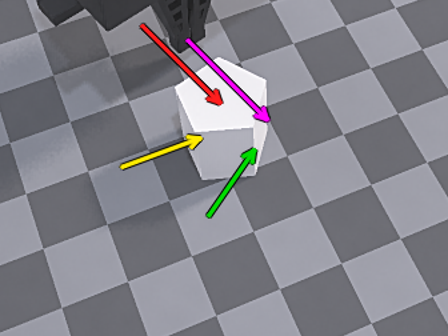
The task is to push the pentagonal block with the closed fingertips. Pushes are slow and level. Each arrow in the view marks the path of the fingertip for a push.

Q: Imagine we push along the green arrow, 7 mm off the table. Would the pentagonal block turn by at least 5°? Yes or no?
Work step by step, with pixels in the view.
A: The push goes from [208, 215] to [253, 150].
In the view, it goes mostly up.
The center of mass is at [224, 122]. Projected to the push's height, it's at [225, 138].
The push's line passes right of the center of mass.
Pushing up, right of the center of mass, turns it counterclockwise.
Answer: Yes
